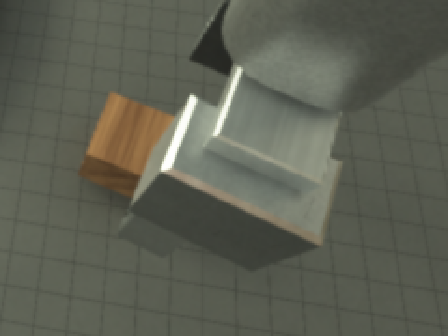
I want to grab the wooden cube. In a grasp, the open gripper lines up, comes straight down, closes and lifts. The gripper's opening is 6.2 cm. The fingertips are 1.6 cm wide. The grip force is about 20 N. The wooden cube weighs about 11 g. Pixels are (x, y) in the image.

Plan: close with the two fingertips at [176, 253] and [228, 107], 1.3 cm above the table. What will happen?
The fingers miss it, and close on air.
